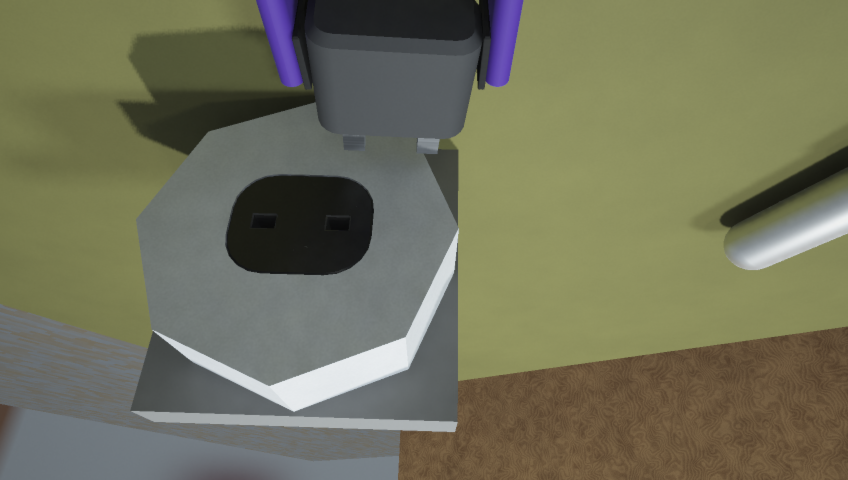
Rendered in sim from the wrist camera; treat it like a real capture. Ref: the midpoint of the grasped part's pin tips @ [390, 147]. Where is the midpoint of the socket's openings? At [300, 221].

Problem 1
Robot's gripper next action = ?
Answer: Swing the grasped part's tail end 3° left and 3° to the far side, pivoting on its leading end. Move the grasped part 31 mm left and 16 mm to the near side. Then push it straight in.

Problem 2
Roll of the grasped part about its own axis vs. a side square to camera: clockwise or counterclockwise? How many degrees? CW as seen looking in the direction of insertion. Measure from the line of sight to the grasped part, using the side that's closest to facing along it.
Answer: 0°
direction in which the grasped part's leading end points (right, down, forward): [-0.07, 0.45, 0.89]
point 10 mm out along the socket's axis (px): [293, 203]
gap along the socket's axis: 6 mm
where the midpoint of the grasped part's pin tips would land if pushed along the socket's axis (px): [392, 160]
